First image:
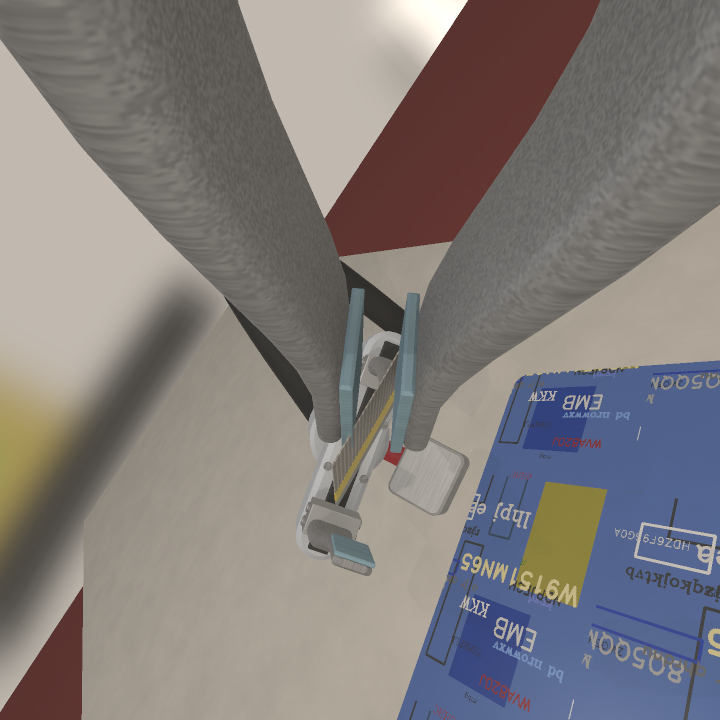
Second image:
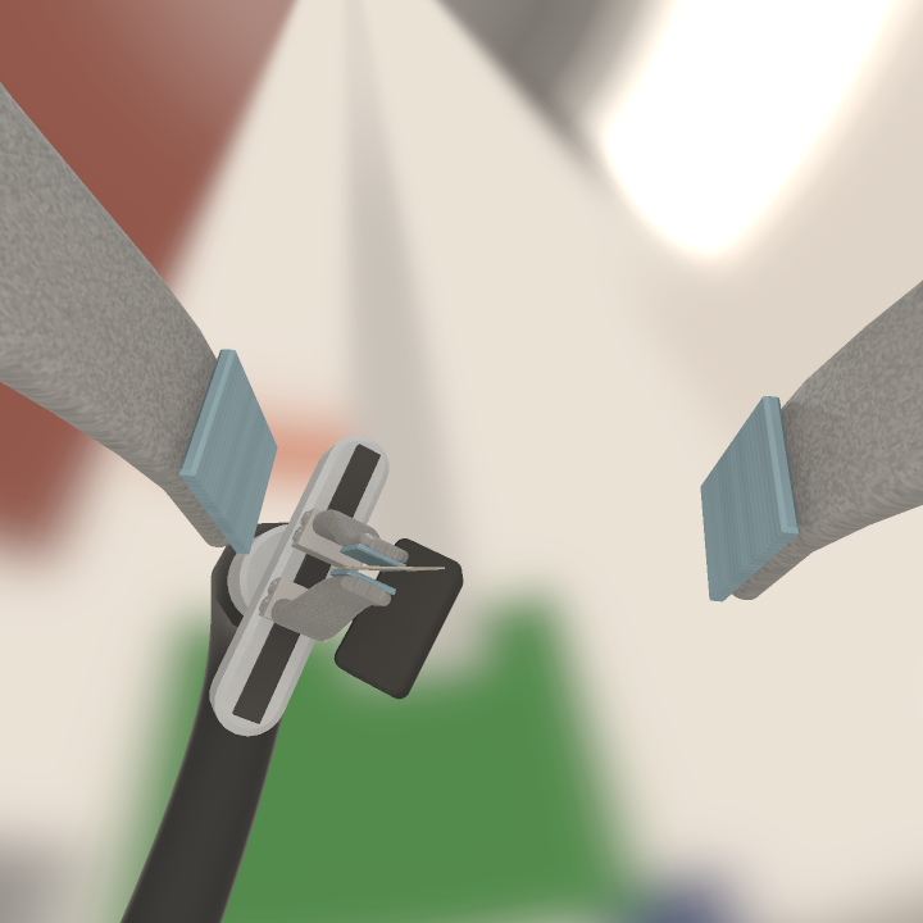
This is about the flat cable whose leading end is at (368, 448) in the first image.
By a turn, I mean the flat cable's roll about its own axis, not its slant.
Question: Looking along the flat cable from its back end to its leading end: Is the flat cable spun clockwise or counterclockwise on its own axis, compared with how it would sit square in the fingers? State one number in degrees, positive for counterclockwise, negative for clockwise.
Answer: -23
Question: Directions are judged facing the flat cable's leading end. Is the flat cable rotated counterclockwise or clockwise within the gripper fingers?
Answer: Counterclockwise
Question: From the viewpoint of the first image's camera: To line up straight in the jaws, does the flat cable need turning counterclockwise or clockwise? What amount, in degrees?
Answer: Counterclockwise, 23°
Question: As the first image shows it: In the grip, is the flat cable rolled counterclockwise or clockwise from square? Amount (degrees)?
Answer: Clockwise, 23°
